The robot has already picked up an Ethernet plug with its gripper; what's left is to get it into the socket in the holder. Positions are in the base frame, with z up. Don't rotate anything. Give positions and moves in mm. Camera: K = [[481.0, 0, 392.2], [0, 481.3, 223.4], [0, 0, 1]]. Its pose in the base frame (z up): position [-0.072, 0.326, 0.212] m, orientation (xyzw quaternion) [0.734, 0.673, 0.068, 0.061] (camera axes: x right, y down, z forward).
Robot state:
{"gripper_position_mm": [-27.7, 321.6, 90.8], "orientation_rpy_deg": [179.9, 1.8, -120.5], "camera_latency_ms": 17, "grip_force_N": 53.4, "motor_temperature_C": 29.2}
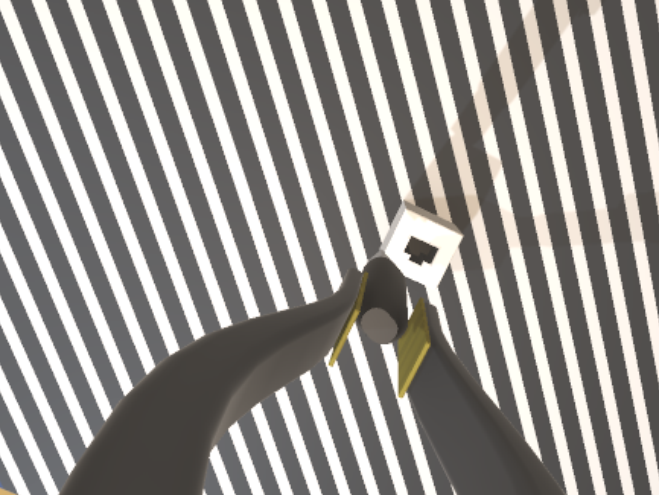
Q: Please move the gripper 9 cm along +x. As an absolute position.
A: [62.3, 321.6, 90.8]
